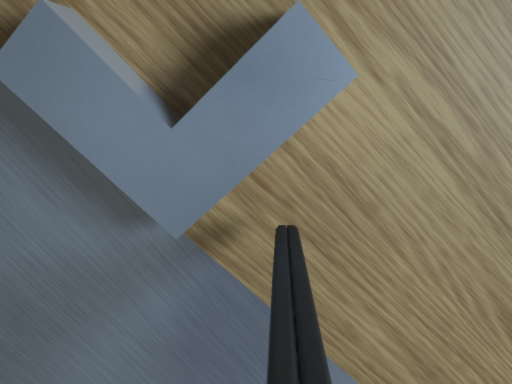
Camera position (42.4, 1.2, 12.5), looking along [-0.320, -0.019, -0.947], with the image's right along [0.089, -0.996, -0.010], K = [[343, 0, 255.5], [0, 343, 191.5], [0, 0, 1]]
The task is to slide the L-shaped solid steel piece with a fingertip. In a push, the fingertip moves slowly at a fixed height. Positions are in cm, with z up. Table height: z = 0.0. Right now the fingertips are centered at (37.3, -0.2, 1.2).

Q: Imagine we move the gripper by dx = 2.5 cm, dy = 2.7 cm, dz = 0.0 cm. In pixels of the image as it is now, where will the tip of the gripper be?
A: (215, 154)

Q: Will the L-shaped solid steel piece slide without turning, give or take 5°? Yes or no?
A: Yes

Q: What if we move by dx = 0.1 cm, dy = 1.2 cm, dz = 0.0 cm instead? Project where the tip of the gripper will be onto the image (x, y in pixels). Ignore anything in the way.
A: (253, 223)
